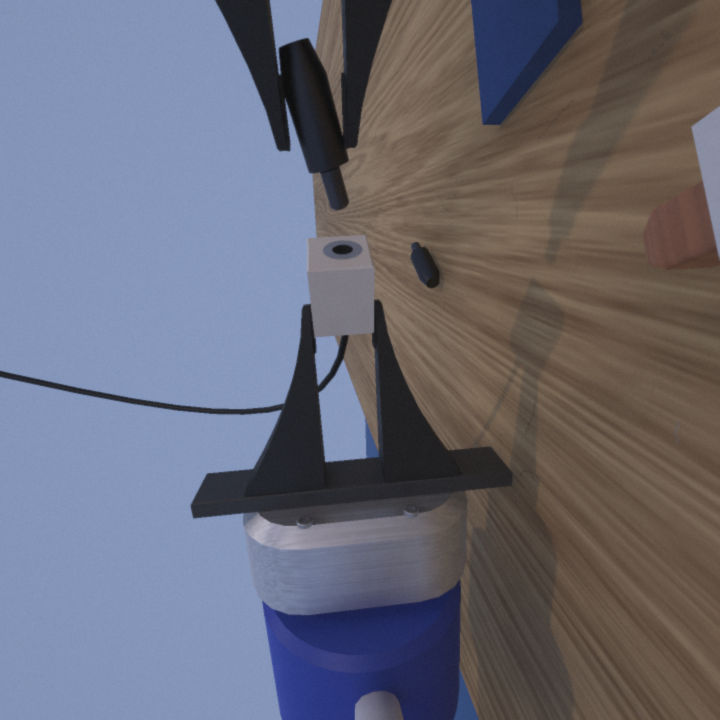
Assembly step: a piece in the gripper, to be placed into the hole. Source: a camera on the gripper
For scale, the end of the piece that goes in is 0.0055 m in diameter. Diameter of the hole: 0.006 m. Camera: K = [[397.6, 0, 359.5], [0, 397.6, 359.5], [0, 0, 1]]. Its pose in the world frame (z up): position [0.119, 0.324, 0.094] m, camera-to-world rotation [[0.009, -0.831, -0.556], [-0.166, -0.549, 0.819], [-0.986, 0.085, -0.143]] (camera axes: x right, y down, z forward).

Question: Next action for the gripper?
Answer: Swing the piece's tail end 14° right and 8° closer to the camera, pivoting on its tip. Shift the piece 5 mm closer to the camera. Then guide it straight in.
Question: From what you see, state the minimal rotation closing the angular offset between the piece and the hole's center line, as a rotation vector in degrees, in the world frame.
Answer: [2, 13, -9]
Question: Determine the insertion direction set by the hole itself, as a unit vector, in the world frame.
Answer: [-0.99, 0.15, -0.05]
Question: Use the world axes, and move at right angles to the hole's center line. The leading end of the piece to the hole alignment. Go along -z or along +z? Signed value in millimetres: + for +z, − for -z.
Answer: +1
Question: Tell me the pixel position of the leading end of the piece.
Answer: (340, 207)
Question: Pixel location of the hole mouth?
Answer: (342, 249)
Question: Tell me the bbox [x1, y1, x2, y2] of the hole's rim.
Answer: [332, 244, 353, 254]
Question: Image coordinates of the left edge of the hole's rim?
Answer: (332, 250)
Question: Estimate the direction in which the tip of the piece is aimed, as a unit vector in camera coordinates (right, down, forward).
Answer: [0.26, 0.78, 0.56]
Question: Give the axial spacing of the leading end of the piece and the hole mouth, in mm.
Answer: 10 mm
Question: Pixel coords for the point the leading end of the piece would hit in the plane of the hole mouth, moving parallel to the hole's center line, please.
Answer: (342, 241)
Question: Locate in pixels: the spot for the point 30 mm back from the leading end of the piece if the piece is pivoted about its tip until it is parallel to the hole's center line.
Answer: (334, 77)
